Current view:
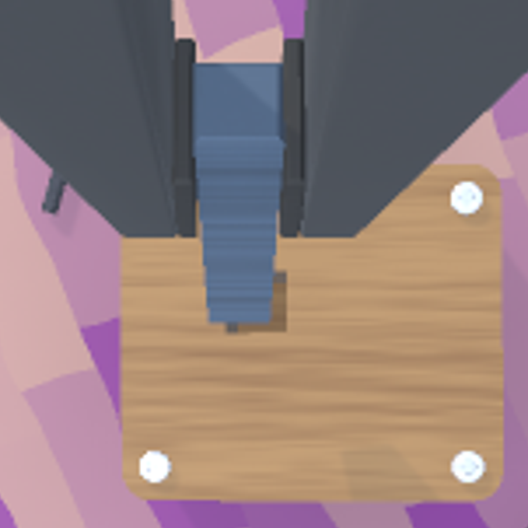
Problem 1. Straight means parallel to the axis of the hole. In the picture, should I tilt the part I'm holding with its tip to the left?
No

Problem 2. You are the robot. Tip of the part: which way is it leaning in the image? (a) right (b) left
b

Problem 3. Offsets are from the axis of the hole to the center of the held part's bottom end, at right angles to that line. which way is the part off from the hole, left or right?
left

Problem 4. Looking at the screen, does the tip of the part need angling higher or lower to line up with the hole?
Higher

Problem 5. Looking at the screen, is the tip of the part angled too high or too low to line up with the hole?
Too low
